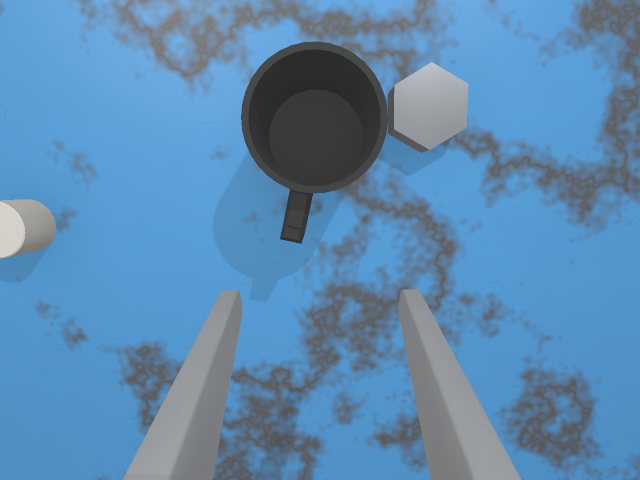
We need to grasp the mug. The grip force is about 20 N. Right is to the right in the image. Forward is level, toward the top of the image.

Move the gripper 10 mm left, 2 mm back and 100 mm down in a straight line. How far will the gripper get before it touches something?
All the way
